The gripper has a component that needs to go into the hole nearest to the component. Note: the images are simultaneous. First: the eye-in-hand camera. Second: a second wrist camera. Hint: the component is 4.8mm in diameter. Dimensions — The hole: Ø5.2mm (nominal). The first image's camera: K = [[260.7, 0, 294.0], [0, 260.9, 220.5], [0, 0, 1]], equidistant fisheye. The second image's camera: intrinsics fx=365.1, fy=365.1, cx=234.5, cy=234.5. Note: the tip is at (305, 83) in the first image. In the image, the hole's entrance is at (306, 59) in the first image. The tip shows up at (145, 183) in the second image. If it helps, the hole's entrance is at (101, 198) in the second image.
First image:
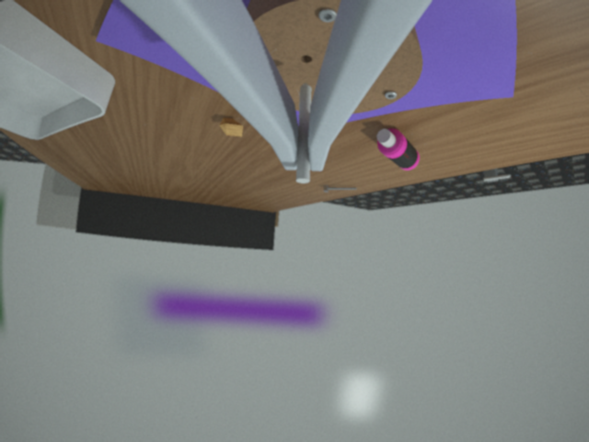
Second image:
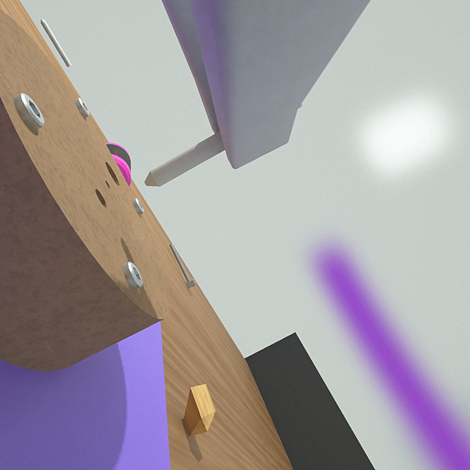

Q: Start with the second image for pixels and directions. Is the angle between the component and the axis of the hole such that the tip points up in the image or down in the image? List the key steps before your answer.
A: Tip at (145, 183)
20 mm back along its center line: (212, 146)
If it were straight, that would be at (214, 150)
The difference has a component of 5.3 px up in the image
At about 3.95 px/mm, that's 5.3 / 3.95 = 1.3 mm
Its back end leans asin(1.3 / 20) = 4° that way, so its tip points down in the image
Answer: down
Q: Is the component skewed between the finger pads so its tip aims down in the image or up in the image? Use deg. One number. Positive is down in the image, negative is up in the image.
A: +2
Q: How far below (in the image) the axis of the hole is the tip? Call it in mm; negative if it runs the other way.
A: +1.5
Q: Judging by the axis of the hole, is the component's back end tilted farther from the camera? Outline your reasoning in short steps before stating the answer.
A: If it were straight, the component would be seen about 85° from end-on
It's seen about 80° from end-on
Its back end leans 85 - 80 = 5° closer to the camera, so its tip points farther from the camera
Answer: no
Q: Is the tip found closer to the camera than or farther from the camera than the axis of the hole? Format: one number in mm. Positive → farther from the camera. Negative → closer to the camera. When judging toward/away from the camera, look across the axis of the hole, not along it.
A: +3.5
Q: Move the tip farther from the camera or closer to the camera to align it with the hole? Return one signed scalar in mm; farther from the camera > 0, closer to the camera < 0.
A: -3.5
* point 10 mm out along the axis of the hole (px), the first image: (305, 76)
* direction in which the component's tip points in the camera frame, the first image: [0.04, -0.98, 0.19]
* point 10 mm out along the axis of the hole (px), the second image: (137, 180)
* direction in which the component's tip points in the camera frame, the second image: [-0.87, 0.49, 0.03]
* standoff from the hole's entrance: 11.0 mm
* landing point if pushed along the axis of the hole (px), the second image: (106, 202)
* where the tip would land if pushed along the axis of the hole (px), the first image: (306, 64)
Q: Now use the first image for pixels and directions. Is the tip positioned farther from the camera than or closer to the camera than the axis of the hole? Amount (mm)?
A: 3.8 mm farther
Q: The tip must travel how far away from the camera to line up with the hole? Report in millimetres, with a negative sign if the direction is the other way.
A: -3.8
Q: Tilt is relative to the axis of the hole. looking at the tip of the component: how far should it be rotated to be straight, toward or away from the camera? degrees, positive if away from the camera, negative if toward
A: -5°
